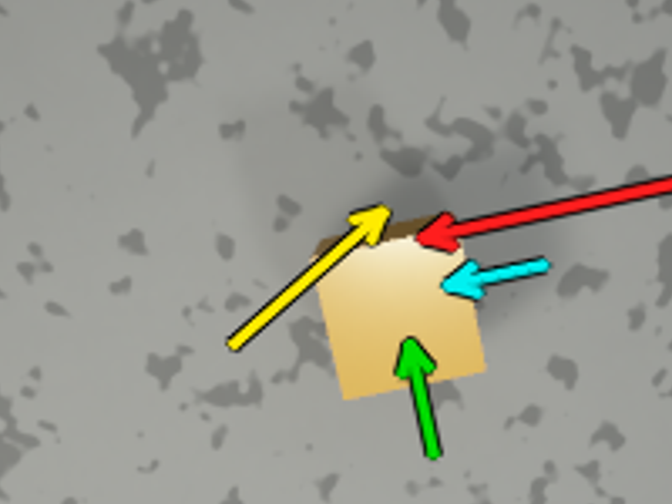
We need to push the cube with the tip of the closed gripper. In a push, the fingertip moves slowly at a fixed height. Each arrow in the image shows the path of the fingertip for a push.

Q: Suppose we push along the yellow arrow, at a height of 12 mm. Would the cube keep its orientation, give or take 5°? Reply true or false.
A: false
